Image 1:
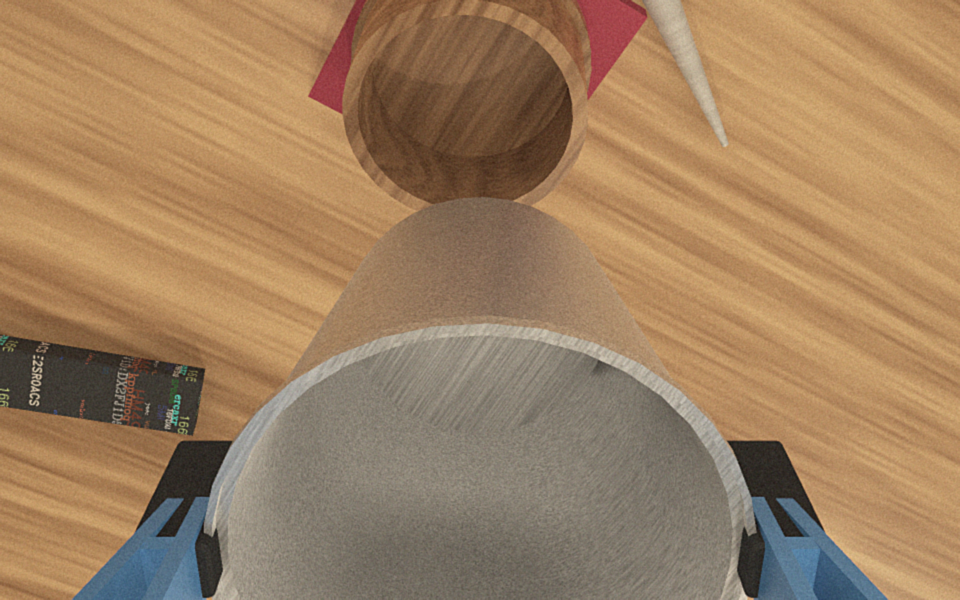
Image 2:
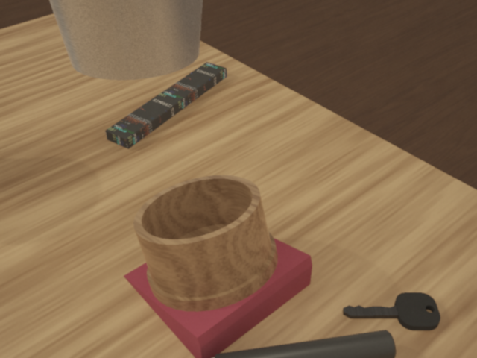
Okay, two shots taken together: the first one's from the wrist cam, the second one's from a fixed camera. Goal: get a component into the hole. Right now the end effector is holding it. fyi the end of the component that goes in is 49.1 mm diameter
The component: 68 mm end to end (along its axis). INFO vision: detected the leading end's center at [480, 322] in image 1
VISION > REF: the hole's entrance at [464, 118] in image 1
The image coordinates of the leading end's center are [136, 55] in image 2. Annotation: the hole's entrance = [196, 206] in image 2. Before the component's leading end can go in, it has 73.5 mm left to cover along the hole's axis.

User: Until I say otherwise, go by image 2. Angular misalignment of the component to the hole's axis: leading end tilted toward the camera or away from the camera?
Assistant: Away

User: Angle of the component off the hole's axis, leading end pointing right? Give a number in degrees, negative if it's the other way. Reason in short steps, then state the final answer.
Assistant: Leading end at [136, 55]
10 mm back along its center line: [132, 29]
If it were straight, that would be at [128, 29]
The difference has a component of 4.2 px right
At about 2.66 px/mm, that's 4.2 / 2.66 = 1.6 mm
Its rear end leans asin(1.6 / 10) = 9° that way, so its leading end points left
Answer: -9

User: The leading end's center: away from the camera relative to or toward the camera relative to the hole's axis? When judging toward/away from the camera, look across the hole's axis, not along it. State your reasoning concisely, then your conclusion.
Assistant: Image 2: leading end at [136, 55], hole at [196, 206]
Image 1: leading end at [480, 322], hole at [464, 118]
Let g be the gap along the axis, d the offset away from image 2's camera, and s the offset to the right in image 2
s ≈ -6.6 mm
In image 2 it looks 63.0 mm out along the axis: 0.88 g + 0.47 d + 0.01 s = 63.0
In image 1 it looks 7.1 mm across the axis (right is positive): -0.77 d - 0.64 s = 7.1
Solving: g = 73.7 mm, d = -3.7 mm
Answer: Toward
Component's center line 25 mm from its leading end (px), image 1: [480, 391]
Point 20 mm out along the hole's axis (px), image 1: [460, 160]
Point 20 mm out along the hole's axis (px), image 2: [185, 167]
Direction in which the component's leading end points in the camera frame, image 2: [0.02, 0.83, 0.55]
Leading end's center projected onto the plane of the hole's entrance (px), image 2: [183, 214]
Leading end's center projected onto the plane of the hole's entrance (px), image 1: [492, 131]

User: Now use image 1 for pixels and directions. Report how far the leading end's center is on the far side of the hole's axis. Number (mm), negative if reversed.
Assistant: 2.8

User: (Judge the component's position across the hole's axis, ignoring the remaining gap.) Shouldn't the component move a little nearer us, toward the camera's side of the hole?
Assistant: Yes
